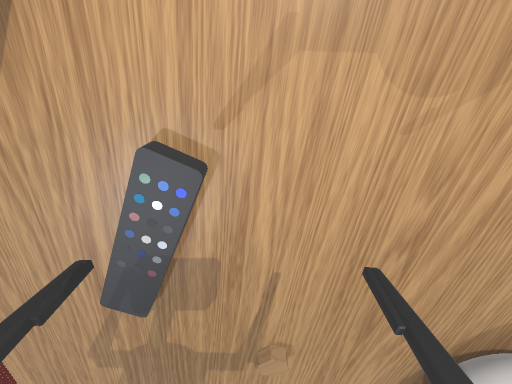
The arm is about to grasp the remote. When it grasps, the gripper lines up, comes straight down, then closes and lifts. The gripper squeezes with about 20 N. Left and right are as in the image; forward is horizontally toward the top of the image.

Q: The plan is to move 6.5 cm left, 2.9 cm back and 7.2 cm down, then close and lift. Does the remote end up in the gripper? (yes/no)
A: yes
